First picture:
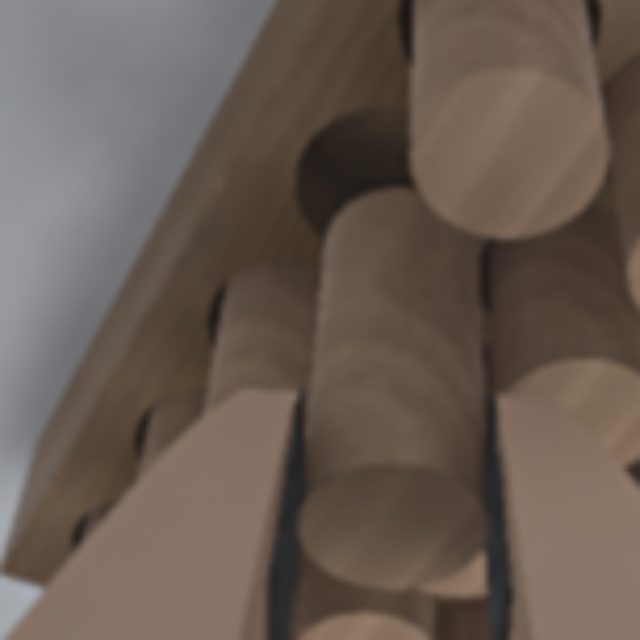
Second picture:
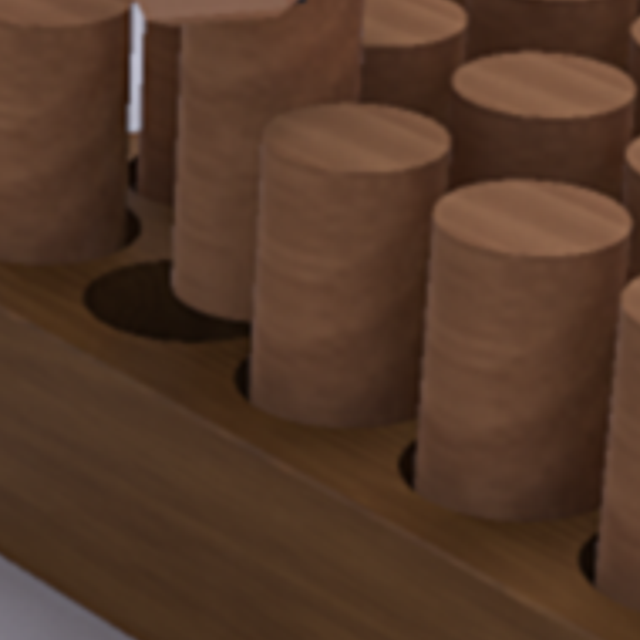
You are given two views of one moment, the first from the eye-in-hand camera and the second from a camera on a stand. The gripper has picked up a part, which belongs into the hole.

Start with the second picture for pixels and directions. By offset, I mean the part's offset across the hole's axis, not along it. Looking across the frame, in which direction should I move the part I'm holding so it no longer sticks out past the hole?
To the left.
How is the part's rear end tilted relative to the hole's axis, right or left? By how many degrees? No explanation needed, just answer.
0°
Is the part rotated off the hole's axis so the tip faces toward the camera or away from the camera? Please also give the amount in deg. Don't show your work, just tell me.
0°
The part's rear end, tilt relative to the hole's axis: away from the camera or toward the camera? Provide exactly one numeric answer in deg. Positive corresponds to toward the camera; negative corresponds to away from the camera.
0
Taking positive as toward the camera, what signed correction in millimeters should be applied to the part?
-1.2 mm
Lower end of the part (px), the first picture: (401, 252)
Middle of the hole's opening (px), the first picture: (387, 188)
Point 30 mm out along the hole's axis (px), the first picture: (381, 321)
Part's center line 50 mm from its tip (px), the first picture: (394, 500)
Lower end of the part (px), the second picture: (259, 286)
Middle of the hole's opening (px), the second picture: (186, 300)
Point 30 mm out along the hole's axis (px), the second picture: (194, 84)
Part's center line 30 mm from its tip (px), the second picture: (270, 68)
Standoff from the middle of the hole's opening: 2.9 mm
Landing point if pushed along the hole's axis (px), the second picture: (258, 306)
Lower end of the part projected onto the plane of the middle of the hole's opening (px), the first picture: (402, 240)
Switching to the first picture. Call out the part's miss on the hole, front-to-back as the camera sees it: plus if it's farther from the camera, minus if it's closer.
+9.2 mm
